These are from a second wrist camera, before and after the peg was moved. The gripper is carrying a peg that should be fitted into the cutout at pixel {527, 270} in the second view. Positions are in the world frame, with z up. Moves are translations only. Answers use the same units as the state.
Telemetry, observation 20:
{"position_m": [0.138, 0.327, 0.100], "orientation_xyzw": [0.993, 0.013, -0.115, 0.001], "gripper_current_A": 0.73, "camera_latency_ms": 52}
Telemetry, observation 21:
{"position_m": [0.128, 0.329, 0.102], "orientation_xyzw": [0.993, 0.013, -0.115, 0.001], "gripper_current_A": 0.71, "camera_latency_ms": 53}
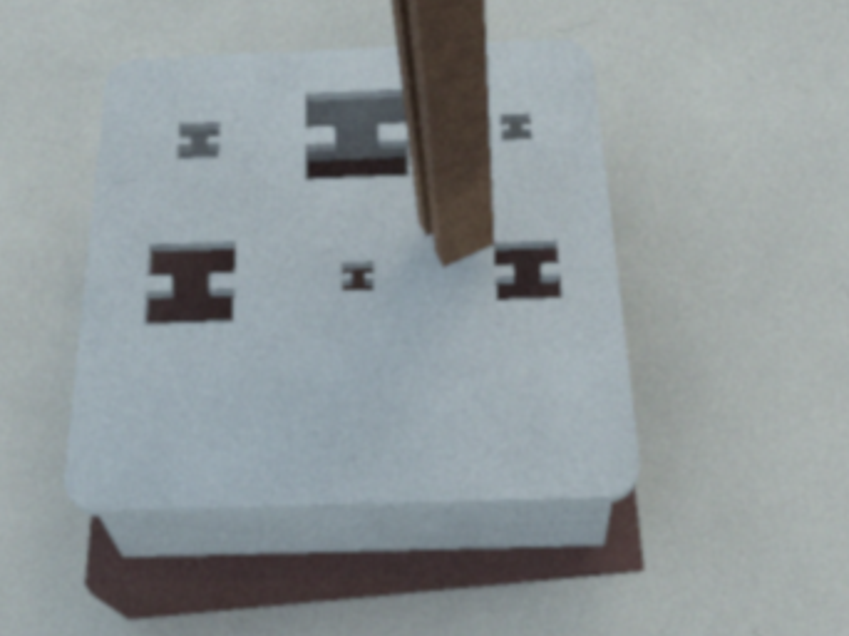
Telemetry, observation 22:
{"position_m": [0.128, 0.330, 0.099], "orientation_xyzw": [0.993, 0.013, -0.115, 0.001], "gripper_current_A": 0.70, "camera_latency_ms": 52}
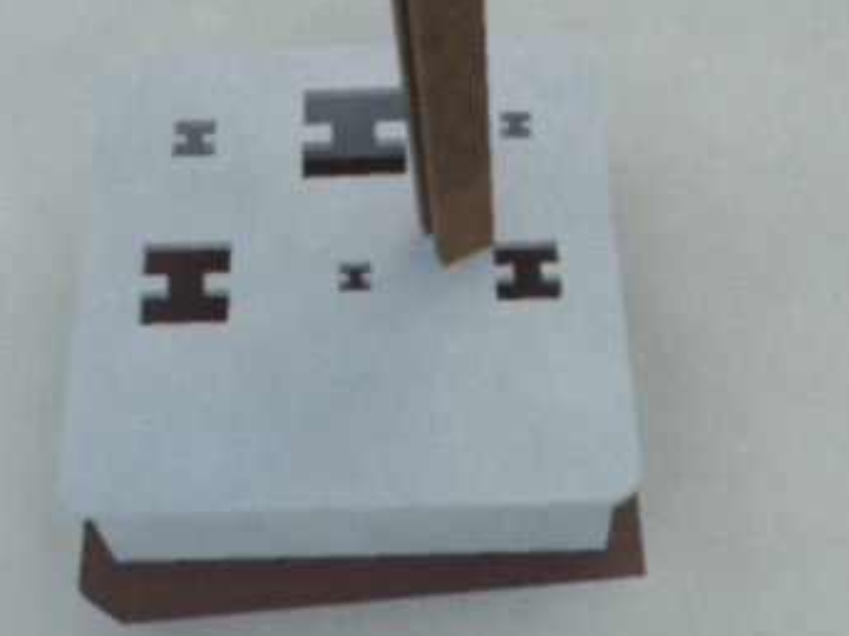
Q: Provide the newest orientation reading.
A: [0.993, 0.013, -0.115, 0.001]
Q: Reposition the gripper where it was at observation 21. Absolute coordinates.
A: [0.128, 0.329, 0.102]
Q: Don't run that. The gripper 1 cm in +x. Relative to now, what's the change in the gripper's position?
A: [0.010, 0.000, 0.000]
